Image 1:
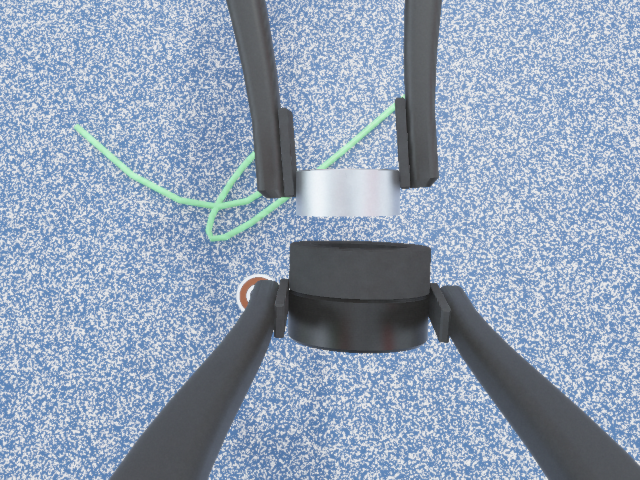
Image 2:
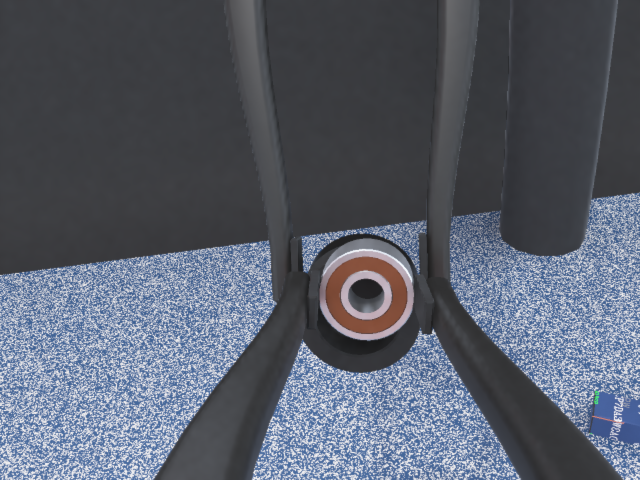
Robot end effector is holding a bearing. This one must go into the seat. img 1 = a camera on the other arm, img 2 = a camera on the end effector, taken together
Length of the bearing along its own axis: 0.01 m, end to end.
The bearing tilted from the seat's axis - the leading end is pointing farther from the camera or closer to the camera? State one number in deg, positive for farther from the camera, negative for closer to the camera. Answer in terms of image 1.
1
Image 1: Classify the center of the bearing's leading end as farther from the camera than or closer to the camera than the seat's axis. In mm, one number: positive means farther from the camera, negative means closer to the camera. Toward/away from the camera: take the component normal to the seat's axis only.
-12.8
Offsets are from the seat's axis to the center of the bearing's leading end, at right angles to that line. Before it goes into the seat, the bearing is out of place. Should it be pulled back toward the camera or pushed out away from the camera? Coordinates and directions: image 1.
Pushed out
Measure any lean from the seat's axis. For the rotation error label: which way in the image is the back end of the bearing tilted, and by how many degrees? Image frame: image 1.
Left, 2°
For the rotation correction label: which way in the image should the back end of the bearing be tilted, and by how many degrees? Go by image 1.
Right, 2°
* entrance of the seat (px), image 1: (360, 244)
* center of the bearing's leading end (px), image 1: (347, 214)
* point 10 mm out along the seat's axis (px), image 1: (361, 205)
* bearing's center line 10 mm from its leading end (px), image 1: (347, 172)
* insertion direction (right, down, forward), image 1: [-0.03, 1.00, 0.06]
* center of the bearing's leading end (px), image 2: (367, 282)
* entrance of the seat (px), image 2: (357, 316)
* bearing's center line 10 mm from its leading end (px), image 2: (366, 295)
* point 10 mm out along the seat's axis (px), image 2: (354, 330)
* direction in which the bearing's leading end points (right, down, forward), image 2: [0.10, -0.26, 0.96]
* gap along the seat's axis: 7.7 mm
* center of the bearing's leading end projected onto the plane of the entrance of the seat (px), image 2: (369, 273)
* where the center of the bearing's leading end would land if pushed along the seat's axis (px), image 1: (346, 247)
